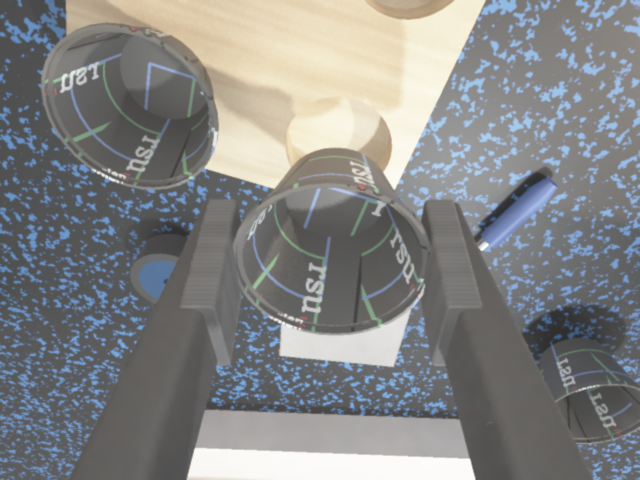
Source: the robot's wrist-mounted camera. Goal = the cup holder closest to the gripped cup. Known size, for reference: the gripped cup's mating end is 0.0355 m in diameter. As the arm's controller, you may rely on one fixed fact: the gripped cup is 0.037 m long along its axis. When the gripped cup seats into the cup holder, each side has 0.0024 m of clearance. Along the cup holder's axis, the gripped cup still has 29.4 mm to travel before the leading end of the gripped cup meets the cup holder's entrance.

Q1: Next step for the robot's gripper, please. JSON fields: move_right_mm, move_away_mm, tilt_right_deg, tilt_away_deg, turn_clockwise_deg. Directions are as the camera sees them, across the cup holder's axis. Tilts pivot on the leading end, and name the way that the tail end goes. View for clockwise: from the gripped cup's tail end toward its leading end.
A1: {"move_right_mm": 0.1, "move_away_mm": -2.3, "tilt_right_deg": 0, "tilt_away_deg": 0, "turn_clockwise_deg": 0}
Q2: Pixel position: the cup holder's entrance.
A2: [338, 148]
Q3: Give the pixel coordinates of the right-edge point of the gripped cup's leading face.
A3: [389, 198]
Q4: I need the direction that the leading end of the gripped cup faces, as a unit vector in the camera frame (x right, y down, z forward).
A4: [0.04, -0.63, 0.78]
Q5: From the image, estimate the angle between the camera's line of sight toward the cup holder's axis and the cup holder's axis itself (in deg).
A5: 27
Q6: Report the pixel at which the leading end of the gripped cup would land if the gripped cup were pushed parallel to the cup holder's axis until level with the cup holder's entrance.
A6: [338, 154]
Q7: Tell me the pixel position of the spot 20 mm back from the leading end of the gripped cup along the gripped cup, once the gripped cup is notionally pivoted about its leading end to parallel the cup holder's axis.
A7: [333, 231]
